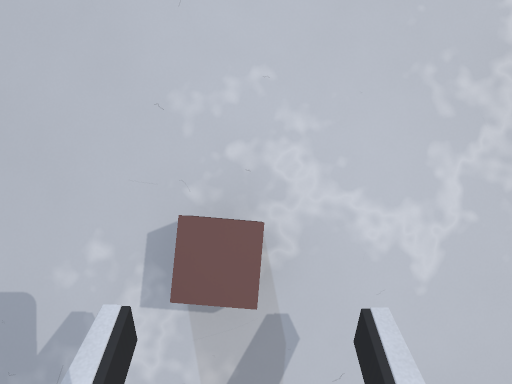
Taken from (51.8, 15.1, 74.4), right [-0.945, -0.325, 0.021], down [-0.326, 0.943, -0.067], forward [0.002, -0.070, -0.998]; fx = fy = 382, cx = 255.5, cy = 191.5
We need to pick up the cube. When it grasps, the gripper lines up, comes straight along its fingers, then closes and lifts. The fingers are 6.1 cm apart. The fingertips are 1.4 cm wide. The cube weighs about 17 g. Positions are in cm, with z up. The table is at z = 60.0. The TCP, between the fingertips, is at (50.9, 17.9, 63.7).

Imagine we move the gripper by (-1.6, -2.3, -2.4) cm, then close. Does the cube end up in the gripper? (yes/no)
no
